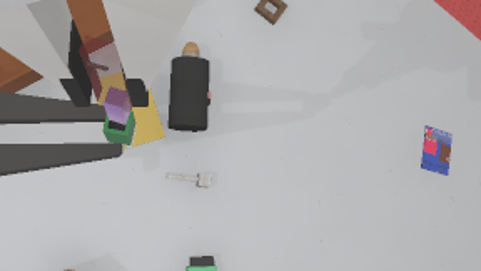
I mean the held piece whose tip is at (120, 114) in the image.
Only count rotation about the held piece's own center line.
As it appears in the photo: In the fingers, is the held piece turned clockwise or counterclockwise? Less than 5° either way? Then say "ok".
clockwise
